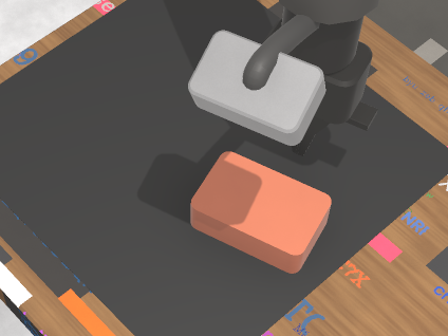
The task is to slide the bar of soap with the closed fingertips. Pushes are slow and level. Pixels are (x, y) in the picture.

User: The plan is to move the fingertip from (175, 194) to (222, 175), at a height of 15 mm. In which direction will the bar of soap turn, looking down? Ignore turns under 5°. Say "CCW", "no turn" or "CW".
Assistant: CW
